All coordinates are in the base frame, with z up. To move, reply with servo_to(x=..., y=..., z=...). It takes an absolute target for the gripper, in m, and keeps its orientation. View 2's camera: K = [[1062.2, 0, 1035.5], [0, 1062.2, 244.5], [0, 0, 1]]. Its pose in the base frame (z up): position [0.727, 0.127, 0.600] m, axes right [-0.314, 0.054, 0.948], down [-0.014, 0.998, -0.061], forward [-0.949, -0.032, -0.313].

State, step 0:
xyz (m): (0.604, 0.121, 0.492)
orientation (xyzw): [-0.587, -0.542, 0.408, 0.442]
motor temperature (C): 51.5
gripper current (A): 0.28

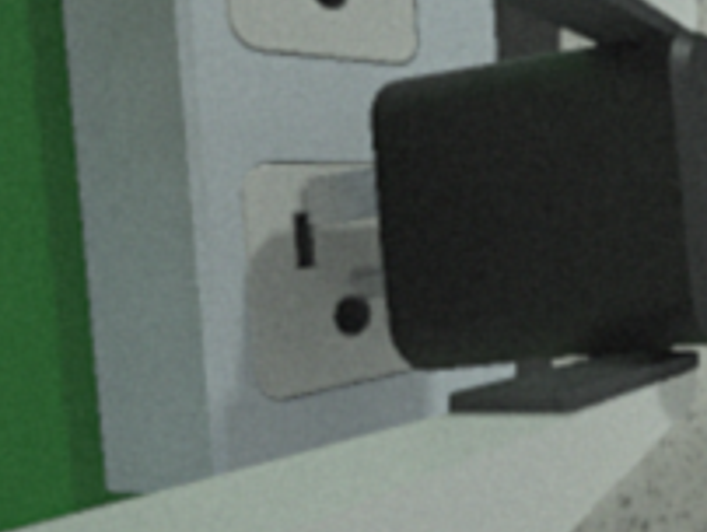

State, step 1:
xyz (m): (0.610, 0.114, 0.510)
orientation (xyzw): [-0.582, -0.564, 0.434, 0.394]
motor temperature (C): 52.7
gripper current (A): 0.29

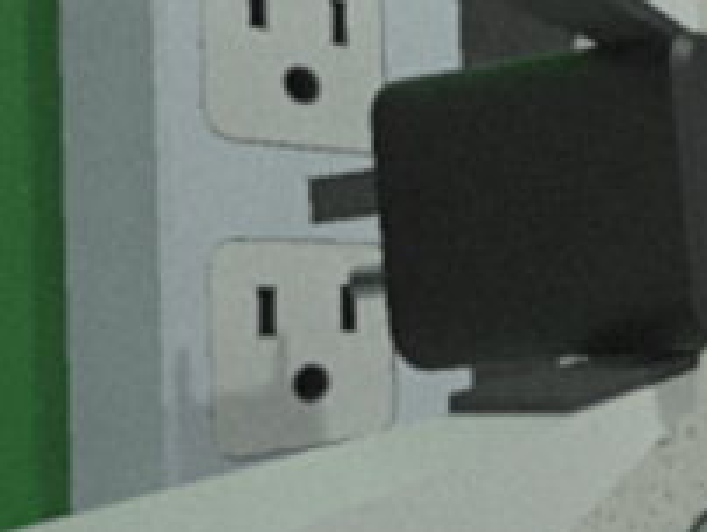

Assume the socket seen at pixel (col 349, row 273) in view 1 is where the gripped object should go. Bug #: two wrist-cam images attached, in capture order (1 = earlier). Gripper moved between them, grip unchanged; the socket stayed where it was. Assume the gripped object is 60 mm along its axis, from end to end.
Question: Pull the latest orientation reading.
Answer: [-0.582, -0.564, 0.434, 0.394]

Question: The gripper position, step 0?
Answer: (0.604, 0.121, 0.492)
